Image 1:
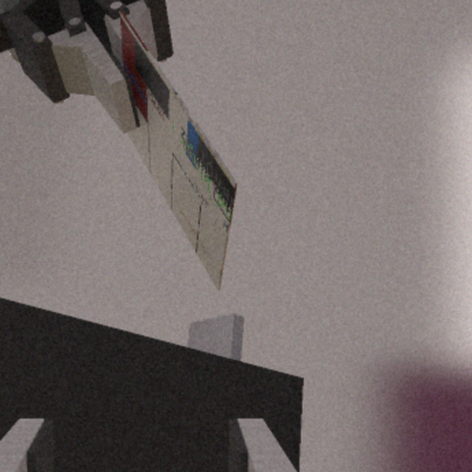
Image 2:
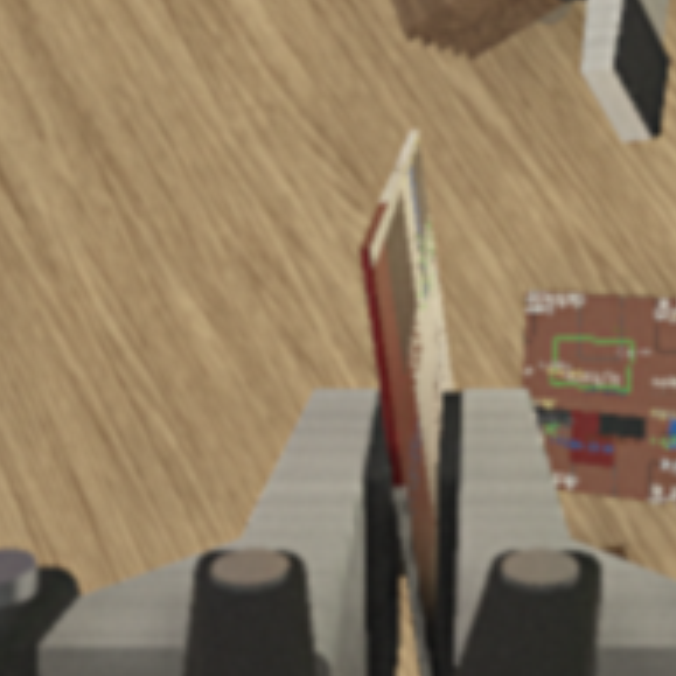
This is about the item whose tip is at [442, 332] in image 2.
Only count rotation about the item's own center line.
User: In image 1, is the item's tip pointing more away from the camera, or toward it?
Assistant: toward

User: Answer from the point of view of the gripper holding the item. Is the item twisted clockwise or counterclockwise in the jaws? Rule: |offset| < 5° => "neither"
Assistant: counterclockwise

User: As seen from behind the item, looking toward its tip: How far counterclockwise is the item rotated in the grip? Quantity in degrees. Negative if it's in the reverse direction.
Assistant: 8
